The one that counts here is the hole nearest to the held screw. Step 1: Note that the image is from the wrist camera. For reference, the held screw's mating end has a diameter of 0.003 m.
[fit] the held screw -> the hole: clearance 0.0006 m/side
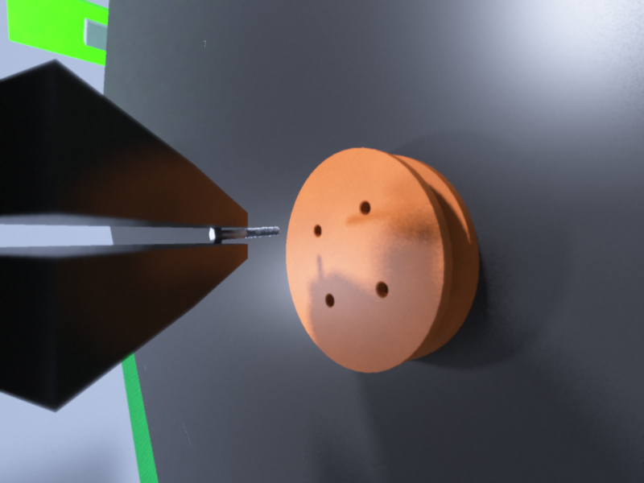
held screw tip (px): [277, 231]
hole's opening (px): [317, 231]
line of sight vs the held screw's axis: 60.5°
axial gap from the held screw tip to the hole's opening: 15 mm
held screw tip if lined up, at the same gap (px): [279, 230]
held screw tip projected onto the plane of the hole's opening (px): [315, 231]
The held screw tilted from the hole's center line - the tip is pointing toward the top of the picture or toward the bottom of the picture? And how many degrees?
4.1° up
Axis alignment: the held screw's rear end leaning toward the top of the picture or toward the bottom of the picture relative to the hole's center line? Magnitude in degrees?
4.1° down
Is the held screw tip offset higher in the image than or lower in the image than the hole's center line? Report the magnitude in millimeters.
0 mm
